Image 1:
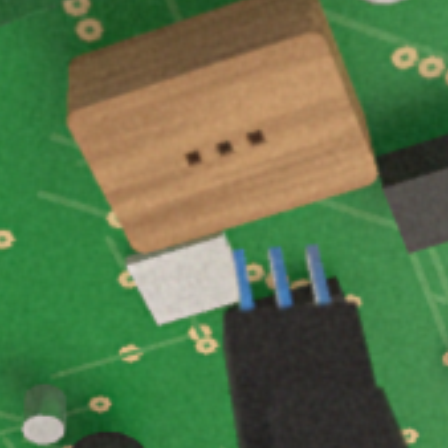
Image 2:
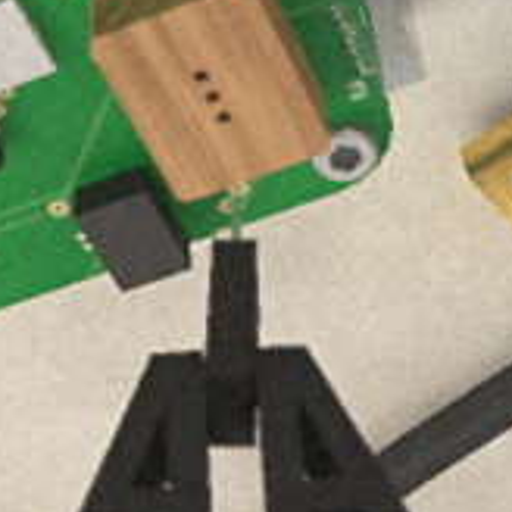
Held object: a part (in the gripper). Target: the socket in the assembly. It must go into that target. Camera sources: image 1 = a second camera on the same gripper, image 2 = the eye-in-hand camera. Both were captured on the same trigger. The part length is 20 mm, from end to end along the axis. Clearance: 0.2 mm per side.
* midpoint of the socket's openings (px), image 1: (224, 148)
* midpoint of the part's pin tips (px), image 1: (274, 251)
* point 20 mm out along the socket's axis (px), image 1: (243, 335)
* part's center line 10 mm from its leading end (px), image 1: (297, 366)
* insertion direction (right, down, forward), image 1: [-0.01, -0.57, 0.82]
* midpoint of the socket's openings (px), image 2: (213, 97)
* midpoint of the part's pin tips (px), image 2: (239, 220)
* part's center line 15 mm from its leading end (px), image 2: (232, 358)
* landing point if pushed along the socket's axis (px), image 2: (230, 119)
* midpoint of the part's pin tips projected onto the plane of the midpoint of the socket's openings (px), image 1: (258, 132)
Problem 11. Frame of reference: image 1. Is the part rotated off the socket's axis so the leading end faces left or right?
left
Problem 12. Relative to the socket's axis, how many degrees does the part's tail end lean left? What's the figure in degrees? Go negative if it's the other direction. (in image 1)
-3
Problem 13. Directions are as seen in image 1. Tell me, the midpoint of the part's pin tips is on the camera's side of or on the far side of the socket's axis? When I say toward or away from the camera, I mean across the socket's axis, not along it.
camera's side
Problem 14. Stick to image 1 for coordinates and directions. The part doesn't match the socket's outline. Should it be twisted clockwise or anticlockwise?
anticlockwise
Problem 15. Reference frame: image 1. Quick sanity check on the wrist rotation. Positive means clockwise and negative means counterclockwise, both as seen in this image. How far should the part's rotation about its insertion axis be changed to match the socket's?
-20°
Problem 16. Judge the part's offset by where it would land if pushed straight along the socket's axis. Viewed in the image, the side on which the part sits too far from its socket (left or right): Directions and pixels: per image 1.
Right
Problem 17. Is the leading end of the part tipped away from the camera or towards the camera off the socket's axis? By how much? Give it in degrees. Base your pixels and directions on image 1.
6° towards
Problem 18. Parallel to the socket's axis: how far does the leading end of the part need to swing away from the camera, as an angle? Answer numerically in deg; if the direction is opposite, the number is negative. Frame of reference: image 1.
+6
